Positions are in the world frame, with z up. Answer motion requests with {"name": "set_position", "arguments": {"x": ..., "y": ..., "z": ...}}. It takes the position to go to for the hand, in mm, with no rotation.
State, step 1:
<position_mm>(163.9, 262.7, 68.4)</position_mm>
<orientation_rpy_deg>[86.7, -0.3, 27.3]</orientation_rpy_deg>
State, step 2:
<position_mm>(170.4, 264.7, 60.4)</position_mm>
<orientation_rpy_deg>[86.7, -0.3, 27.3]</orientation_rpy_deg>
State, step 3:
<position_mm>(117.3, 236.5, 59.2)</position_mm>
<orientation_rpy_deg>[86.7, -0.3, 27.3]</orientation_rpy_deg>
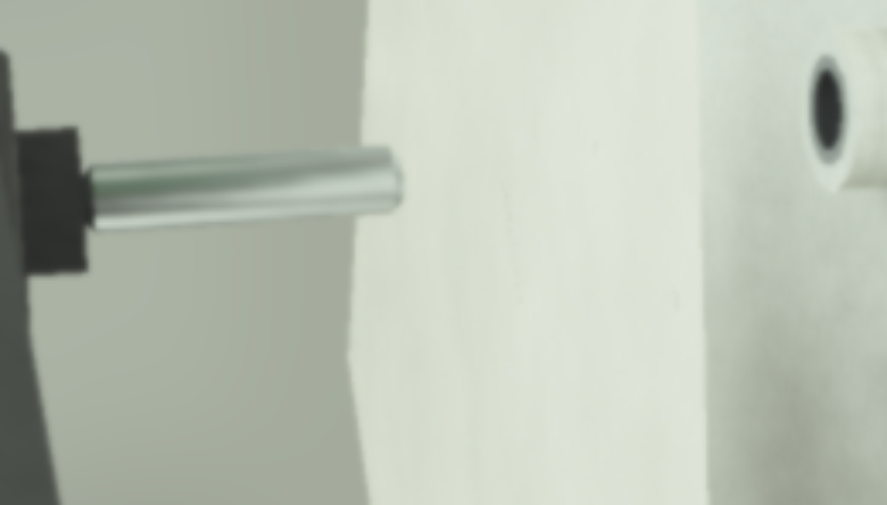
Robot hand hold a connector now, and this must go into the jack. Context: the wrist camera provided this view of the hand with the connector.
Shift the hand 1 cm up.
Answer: {"name": "set_position", "arguments": {"x": 117.3, "y": 236.5, "z": 69.2}}
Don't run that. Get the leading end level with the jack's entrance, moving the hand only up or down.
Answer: {"name": "set_position", "arguments": {"x": 117.3, "y": 236.5, "z": 36.2}}
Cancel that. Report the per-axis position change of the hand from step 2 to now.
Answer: (-53.1, -28.2, -1.2)
